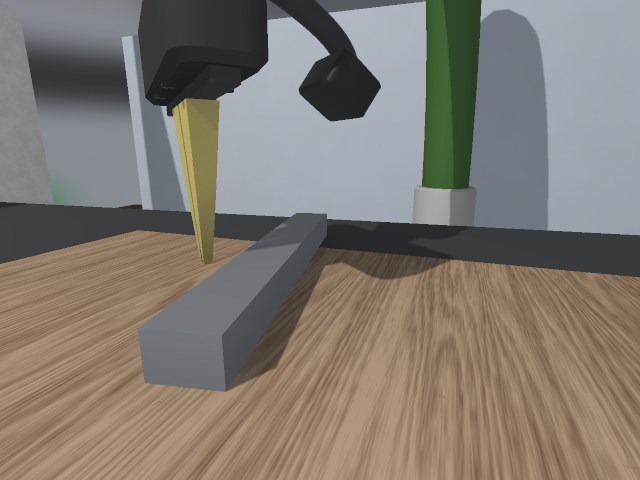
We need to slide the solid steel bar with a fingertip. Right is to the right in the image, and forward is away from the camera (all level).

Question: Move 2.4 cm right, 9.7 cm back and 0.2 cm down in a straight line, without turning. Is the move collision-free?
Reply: No
